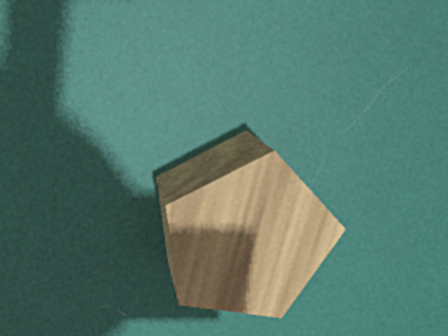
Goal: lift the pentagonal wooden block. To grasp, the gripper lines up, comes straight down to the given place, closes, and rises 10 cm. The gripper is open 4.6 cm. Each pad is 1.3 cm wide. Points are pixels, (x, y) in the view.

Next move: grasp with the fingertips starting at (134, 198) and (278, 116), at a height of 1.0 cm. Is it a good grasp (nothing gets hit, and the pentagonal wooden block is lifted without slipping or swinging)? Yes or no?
Yes
